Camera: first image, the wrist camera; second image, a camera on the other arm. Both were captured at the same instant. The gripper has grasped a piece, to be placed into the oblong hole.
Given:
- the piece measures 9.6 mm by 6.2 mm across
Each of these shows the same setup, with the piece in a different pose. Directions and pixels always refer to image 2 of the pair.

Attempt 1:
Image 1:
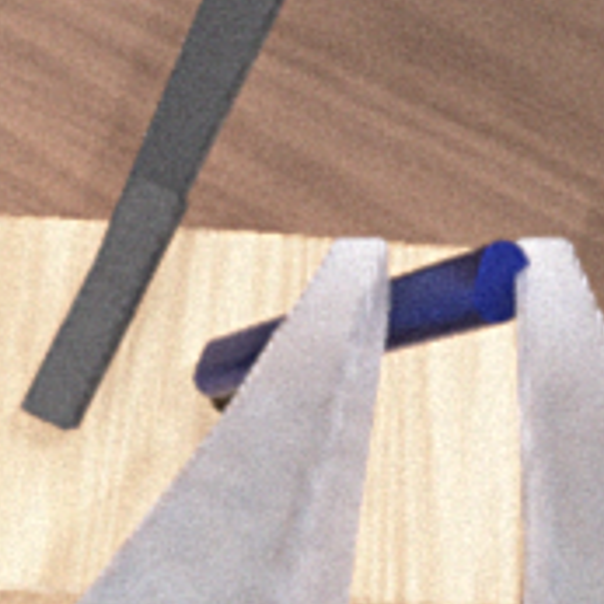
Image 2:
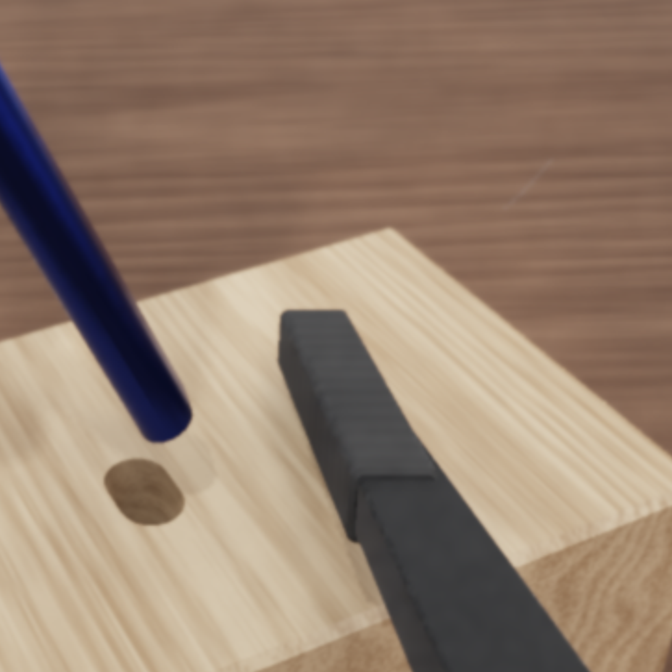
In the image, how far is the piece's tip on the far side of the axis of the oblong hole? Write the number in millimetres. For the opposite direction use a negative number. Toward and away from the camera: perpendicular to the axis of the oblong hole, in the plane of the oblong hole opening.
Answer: 1.2

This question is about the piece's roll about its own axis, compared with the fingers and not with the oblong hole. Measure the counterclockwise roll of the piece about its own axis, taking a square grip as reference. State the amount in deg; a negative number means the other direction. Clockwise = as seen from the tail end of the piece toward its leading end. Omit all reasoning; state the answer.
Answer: -19

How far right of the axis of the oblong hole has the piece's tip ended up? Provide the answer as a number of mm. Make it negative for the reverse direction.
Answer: 2.3

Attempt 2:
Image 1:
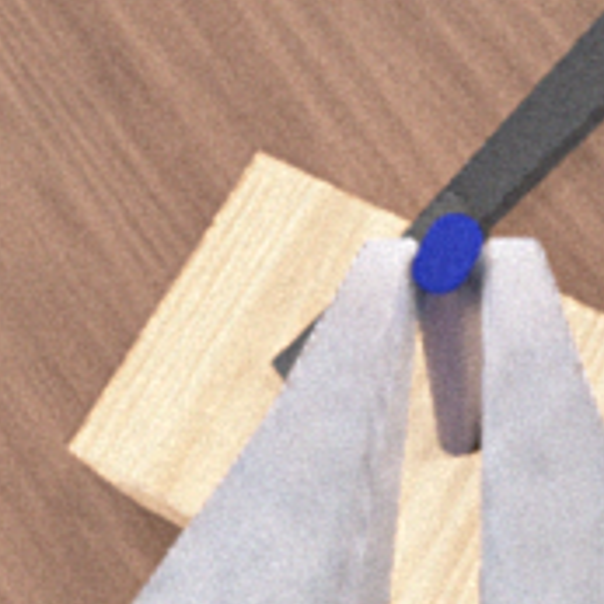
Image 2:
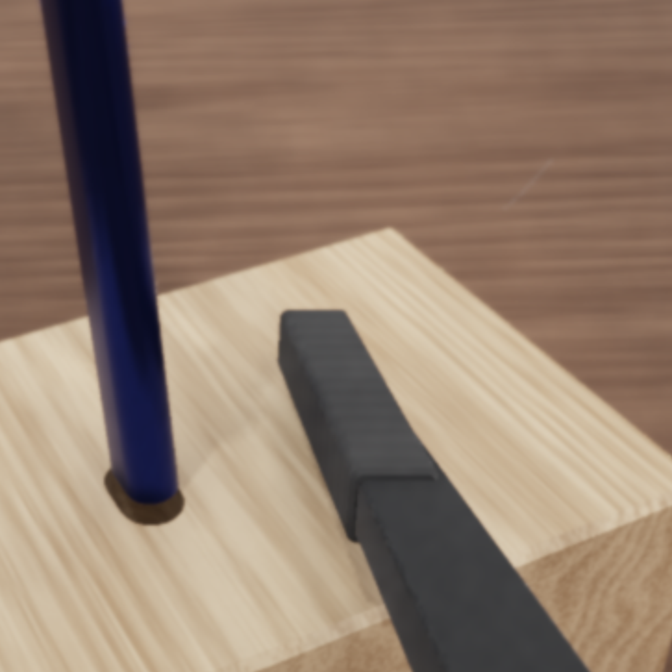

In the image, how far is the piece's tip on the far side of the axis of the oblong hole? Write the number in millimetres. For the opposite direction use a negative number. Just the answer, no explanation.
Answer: 2.0

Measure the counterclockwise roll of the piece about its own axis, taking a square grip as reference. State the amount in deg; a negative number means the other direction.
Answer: -28

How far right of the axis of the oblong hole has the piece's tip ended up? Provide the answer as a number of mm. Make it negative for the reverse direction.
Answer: 0.1
